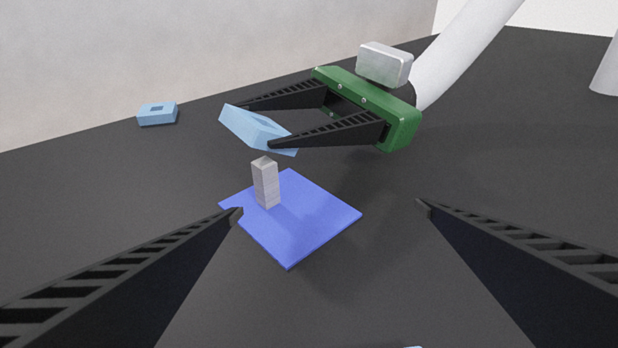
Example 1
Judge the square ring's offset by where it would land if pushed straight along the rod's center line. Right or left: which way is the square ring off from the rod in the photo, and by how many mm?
Left, 3.4 mm
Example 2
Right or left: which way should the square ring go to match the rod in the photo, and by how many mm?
Right, 3.4 mm
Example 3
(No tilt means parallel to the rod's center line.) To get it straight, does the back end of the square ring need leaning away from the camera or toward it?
Toward the camera
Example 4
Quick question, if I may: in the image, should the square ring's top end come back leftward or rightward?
It should come back 30.8° leftward.
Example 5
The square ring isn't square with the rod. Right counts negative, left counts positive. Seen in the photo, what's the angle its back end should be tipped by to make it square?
30.8°
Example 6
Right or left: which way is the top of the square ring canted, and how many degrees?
Right, 30.8 degrees
